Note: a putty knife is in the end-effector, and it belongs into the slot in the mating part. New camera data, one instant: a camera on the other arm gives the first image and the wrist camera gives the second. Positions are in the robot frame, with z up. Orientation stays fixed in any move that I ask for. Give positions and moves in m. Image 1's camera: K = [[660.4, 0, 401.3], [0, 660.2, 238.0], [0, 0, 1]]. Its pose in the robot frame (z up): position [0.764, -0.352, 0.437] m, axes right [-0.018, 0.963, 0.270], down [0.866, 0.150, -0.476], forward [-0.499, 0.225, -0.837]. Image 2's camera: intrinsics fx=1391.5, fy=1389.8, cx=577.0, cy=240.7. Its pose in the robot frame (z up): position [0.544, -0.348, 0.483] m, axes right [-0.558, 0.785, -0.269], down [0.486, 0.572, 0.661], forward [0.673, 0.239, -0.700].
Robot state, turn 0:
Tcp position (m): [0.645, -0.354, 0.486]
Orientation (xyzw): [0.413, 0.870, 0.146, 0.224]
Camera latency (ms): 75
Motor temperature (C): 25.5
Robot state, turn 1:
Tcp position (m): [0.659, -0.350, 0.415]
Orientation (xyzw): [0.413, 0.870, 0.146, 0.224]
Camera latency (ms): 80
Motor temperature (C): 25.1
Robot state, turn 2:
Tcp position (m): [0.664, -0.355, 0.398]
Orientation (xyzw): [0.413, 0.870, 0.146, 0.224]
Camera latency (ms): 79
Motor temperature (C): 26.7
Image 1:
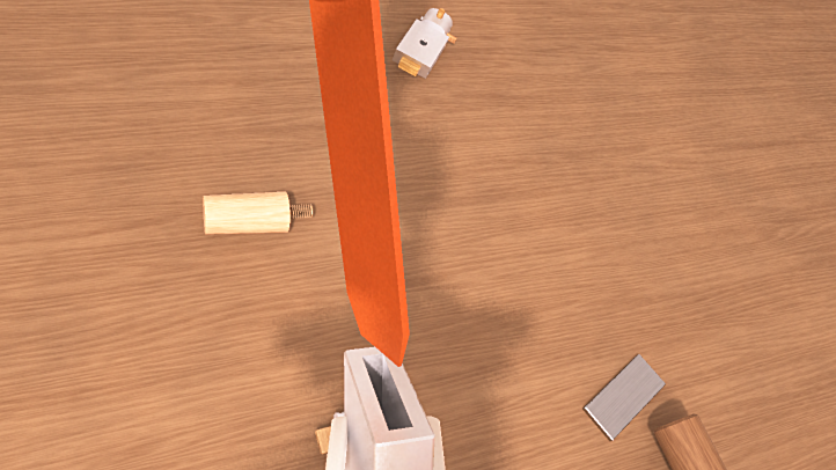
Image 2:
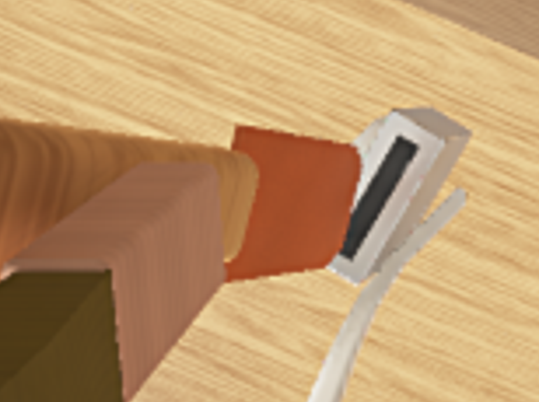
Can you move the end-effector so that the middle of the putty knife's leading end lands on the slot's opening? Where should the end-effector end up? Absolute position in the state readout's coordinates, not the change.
[0.668, -0.352, 0.389]
